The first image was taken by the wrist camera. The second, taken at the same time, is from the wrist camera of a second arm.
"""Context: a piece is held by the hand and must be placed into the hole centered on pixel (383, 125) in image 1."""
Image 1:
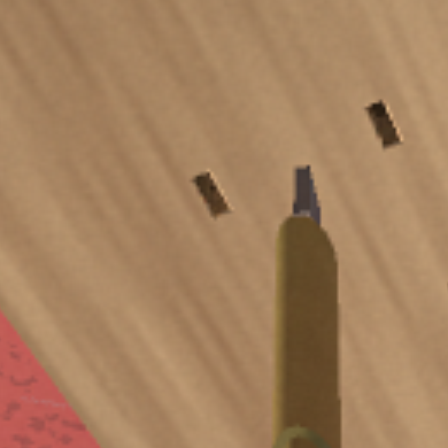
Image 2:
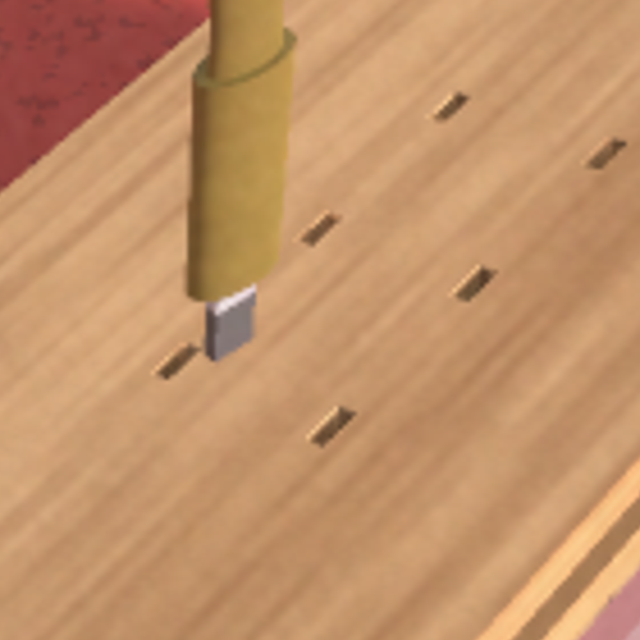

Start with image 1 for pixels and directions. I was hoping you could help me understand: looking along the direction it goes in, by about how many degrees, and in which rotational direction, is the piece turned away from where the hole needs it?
11° clockwise
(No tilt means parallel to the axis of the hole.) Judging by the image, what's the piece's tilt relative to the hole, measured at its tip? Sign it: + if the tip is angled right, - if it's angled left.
7°
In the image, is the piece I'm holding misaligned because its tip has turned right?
Yes
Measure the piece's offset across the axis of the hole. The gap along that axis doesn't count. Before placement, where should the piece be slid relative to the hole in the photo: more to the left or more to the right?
It should be slid more to the right.
